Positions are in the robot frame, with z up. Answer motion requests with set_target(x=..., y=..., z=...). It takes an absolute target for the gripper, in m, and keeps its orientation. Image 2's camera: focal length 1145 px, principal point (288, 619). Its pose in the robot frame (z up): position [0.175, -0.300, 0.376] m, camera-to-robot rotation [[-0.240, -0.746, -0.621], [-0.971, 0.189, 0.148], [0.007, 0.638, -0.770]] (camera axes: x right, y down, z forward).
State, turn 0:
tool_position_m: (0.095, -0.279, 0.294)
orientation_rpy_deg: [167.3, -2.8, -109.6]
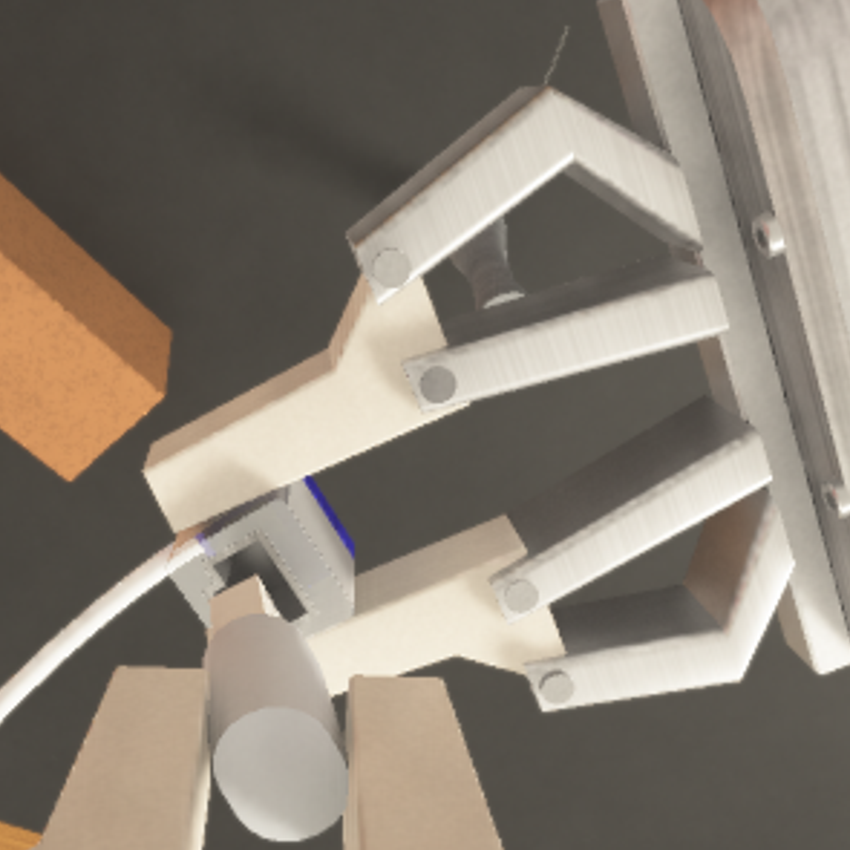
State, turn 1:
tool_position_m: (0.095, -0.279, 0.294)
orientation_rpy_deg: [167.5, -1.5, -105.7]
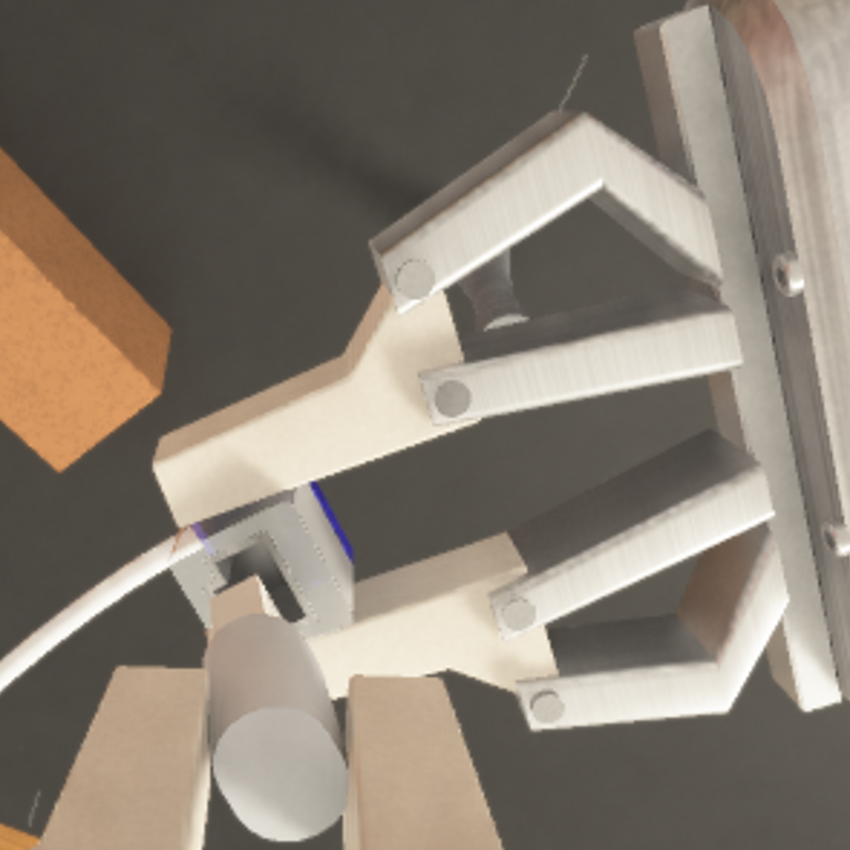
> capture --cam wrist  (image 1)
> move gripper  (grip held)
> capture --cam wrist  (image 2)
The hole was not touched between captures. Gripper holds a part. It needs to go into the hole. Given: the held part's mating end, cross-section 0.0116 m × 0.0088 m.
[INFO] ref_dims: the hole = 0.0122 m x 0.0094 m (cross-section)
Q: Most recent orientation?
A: [167.5, -1.5, -105.7]

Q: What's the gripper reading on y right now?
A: -0.279 m
